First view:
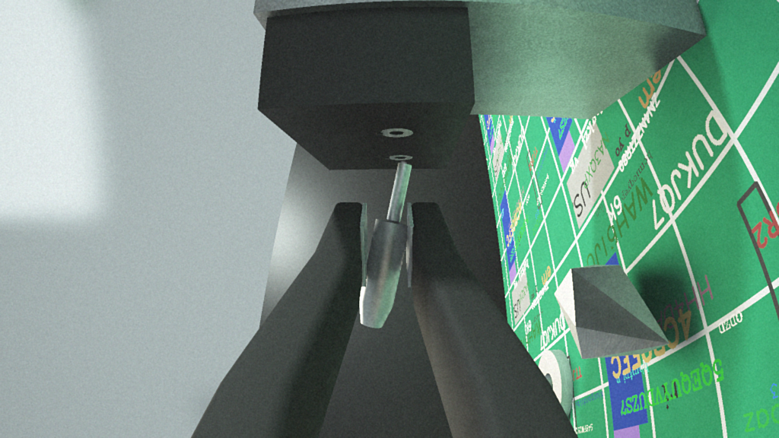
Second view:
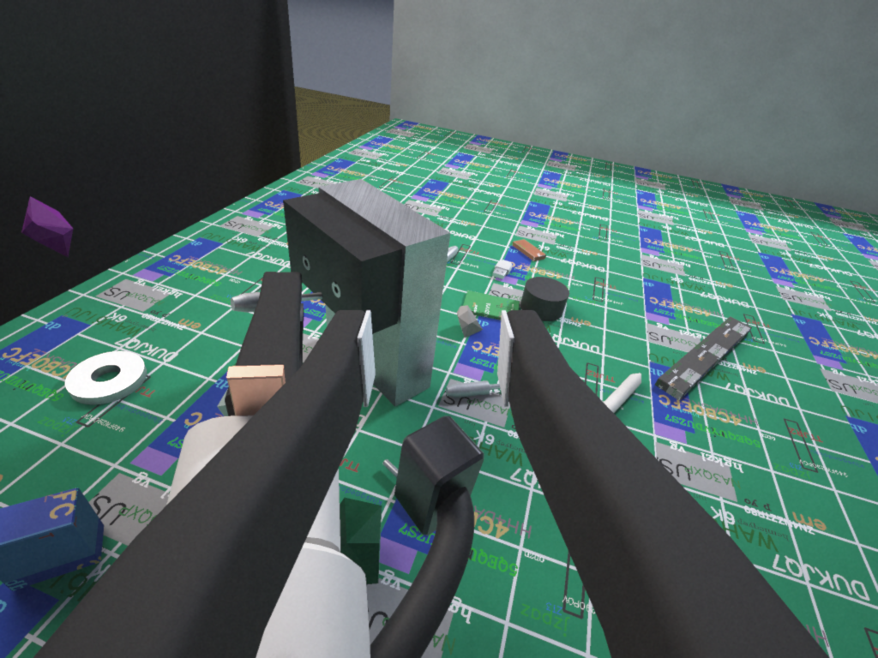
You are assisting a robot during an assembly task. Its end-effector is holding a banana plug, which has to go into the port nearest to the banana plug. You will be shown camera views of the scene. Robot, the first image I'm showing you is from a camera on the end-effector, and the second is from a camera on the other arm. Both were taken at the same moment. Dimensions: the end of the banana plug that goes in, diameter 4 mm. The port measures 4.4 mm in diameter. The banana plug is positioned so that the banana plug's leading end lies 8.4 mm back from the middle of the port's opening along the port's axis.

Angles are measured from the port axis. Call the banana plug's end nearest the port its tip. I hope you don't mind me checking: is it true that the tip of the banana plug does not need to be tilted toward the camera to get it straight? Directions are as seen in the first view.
Yes
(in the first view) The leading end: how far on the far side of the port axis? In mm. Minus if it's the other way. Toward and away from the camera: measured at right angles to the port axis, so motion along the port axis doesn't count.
+2.2
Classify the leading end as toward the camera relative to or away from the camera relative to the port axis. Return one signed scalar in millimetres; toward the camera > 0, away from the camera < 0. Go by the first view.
-2.2
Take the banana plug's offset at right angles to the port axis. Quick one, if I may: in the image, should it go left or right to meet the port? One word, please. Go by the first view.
left
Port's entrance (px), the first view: (396, 132)
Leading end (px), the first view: (405, 162)
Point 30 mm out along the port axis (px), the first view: (397, 236)
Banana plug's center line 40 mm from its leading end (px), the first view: (377, 294)
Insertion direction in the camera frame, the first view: [0.00, -1.00, 0.05]
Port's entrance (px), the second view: (336, 289)
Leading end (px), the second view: (321, 295)
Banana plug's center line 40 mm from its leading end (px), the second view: (251, 302)
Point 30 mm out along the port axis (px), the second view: (288, 305)
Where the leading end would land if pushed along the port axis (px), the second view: (334, 291)
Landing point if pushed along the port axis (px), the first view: (405, 134)
